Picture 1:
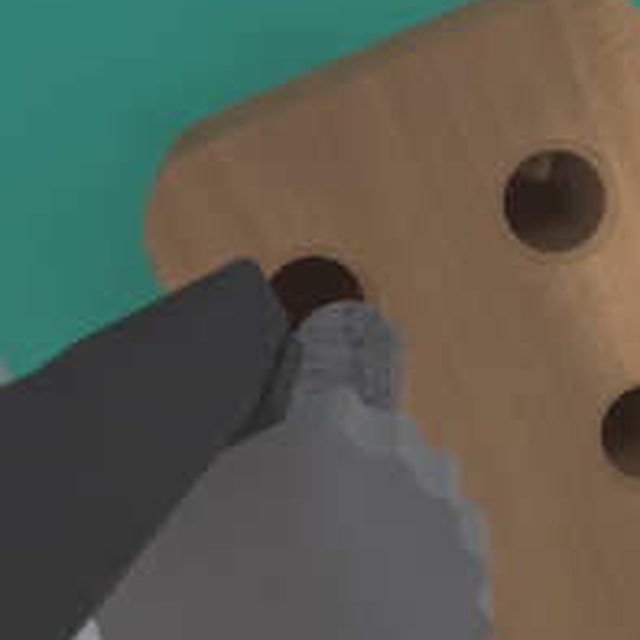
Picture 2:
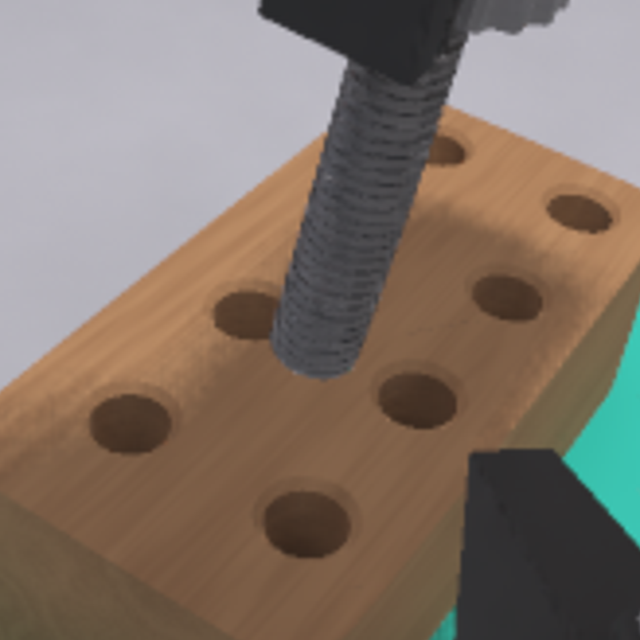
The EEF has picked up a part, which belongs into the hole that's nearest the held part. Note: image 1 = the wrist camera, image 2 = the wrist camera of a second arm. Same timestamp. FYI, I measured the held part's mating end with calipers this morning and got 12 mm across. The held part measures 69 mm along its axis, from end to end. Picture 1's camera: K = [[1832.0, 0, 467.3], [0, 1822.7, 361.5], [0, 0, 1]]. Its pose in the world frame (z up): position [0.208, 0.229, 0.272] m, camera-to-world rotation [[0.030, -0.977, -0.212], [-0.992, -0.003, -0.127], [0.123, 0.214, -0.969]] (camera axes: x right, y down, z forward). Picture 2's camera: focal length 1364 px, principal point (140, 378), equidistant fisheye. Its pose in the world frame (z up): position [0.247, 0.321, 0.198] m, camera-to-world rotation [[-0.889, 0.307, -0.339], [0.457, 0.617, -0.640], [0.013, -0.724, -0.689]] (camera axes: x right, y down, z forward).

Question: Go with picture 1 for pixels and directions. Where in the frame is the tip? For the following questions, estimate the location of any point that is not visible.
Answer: (349, 352)
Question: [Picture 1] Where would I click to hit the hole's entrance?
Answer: (314, 309)
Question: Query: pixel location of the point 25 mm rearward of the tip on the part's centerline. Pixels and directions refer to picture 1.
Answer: (332, 425)
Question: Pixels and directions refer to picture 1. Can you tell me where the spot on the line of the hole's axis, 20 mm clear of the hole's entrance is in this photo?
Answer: (322, 342)
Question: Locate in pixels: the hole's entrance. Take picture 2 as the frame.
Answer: (307, 517)
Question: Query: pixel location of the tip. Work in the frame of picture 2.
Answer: (313, 347)
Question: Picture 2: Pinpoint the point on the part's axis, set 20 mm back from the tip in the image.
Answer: (349, 233)
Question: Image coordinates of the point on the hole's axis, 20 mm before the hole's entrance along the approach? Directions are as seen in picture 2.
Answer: (322, 419)
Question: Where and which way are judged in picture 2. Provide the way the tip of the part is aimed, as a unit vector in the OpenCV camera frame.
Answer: [-0.13, 0.66, 0.74]
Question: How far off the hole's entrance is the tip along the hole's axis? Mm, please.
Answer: 31.7 mm
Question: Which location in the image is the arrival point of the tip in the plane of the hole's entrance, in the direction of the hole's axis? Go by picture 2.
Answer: (291, 509)
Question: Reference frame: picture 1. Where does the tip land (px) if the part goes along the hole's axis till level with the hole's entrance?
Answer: (333, 299)
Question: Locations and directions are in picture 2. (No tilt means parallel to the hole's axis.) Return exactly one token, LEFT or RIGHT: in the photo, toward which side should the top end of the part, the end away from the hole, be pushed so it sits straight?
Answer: LEFT
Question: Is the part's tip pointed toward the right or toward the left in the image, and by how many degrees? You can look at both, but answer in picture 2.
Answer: Toward the left, 7°
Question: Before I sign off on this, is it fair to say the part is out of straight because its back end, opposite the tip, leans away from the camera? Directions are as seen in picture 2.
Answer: No
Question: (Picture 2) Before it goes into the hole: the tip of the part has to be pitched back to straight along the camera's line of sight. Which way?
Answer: Toward the lens
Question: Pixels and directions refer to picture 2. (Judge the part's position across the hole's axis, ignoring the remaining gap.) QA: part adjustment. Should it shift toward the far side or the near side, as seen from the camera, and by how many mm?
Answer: Near side, 1.0 mm
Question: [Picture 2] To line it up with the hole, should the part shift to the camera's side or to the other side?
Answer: the camera's side
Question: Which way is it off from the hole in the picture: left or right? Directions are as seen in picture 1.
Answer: Right
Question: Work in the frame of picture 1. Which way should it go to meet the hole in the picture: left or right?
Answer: Left
